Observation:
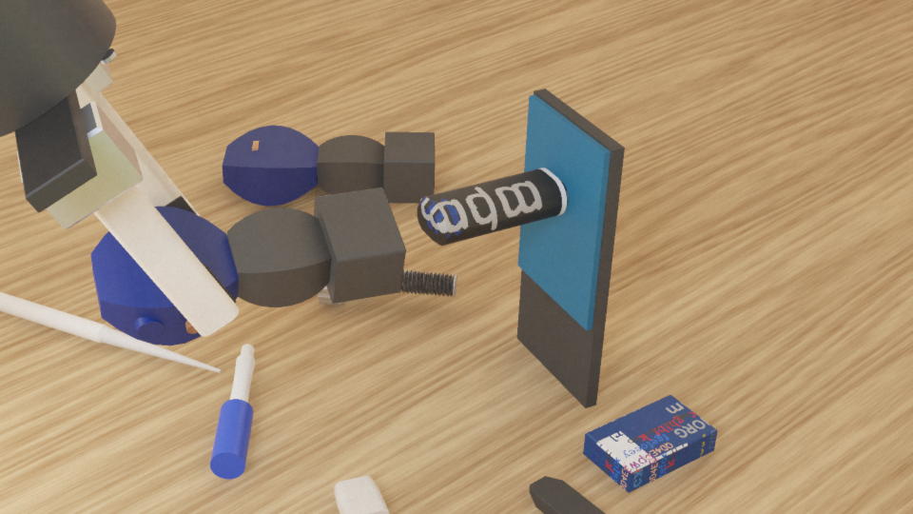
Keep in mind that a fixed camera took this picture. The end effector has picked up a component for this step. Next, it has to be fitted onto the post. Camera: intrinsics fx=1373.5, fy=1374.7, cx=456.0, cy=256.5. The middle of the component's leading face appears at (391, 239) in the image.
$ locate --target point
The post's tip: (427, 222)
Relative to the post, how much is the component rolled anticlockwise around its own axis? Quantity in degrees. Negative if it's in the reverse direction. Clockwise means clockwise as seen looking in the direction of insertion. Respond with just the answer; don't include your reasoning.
-18
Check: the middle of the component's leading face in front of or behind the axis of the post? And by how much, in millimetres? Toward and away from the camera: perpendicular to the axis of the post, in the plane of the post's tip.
behind, 1.5 mm
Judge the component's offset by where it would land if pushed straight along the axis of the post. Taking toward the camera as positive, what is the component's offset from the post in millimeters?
-1.5 mm
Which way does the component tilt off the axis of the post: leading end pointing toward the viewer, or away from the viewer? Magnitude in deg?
toward, 8 degrees
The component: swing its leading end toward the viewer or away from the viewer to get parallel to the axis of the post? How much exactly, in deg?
away, 8 degrees
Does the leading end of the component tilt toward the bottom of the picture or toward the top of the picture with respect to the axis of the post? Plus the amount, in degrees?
down, 5 degrees
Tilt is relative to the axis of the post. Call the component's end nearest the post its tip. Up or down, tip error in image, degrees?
Down 5°
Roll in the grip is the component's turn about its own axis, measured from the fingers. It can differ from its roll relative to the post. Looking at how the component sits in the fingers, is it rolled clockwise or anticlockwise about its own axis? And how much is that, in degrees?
clockwise, 18 degrees
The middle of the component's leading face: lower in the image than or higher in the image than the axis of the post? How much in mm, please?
lower, 2.5 mm
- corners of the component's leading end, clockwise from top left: (382, 185), (406, 249), (399, 294), (376, 230)
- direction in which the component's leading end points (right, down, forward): [0.94, -0.15, 0.29]
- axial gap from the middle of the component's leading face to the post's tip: 13.8 mm
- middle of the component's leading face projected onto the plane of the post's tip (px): (427, 230)
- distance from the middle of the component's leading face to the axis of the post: 3.0 mm
